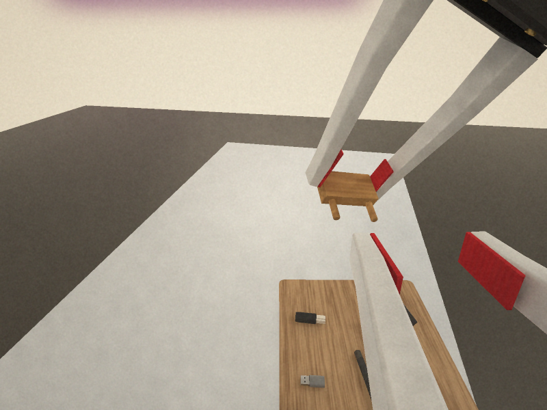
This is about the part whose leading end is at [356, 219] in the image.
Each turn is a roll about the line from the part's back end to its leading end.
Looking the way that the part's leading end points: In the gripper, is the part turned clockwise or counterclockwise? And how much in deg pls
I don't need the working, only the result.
clockwise, 12°
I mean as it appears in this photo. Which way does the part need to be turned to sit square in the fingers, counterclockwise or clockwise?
clockwise
